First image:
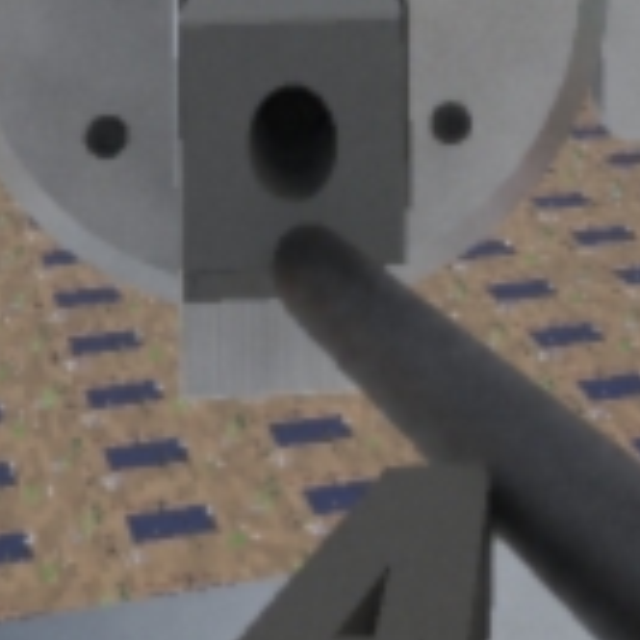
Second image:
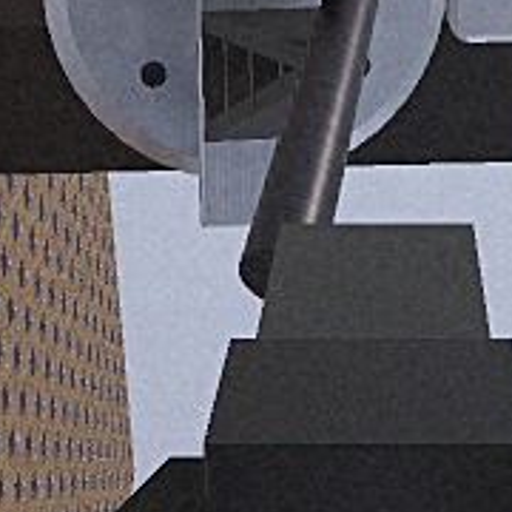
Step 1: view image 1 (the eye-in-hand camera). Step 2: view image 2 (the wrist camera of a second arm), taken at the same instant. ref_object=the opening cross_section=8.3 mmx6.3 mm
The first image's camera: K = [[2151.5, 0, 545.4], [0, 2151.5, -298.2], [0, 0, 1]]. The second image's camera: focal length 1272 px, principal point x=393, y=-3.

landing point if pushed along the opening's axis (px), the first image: x=318, y=276
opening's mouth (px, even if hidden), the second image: x=377, y=298
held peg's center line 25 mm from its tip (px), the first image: x=396, y=348
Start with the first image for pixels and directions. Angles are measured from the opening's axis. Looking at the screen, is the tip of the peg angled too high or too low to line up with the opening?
Too low
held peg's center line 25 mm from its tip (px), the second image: x=312, y=147
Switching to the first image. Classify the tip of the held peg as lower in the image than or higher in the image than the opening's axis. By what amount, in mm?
9.2 mm lower
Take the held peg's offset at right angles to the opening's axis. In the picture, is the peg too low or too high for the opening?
It's too low in the picture.
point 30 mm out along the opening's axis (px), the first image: x=289, y=242
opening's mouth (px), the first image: x=292, y=143
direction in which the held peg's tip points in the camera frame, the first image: [-0.28, 0.09, 0.95]
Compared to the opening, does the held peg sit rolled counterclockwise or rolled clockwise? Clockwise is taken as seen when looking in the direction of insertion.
counterclockwise
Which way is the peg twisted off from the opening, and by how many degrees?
Counterclockwise, 26°
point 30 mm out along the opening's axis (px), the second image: x=380, y=182
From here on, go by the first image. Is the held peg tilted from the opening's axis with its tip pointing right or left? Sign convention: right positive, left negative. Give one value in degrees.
-10
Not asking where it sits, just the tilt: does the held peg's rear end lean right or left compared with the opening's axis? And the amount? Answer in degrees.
10 degrees right
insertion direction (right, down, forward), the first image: [-0.11, 0.02, 0.99]
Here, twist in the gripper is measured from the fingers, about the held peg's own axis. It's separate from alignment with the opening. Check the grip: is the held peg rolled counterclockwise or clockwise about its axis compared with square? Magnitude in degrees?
28 degrees counterclockwise
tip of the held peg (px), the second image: x=279, y=279
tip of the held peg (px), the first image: x=318, y=278
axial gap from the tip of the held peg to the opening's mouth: 0.7 mm
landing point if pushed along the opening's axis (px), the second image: x=278, y=283
